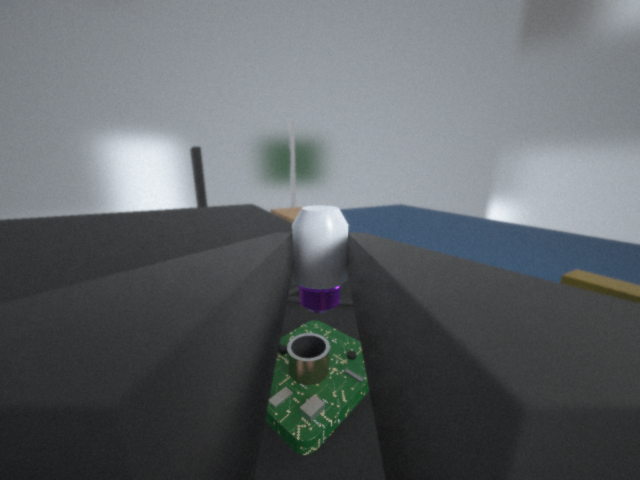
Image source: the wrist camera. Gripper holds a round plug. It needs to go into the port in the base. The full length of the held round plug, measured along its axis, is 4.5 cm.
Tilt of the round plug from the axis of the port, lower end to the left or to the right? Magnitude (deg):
0.5° left
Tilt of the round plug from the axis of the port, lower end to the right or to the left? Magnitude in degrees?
0.5° left
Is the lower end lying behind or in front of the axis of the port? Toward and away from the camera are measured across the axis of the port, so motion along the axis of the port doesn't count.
In front
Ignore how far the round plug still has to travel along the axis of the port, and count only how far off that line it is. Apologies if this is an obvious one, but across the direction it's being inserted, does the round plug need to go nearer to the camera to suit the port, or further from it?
further
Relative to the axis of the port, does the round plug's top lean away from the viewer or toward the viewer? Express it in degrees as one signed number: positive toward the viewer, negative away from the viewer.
0.0
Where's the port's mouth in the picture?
[308, 346]
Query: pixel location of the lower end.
[319, 305]
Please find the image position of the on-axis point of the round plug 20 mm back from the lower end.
[319, 264]
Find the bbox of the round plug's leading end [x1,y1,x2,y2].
[305, 298, 333, 312]
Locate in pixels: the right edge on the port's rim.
[326, 345]
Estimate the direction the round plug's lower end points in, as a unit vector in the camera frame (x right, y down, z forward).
[-0.01, 0.96, 0.27]
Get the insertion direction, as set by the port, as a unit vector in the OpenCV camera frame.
[0.00, 0.96, 0.27]
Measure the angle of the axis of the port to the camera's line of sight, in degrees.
52.6
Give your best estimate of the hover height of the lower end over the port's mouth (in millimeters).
31.8
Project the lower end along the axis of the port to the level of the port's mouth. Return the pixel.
[319, 363]
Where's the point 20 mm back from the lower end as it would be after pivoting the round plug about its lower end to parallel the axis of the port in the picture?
[319, 264]
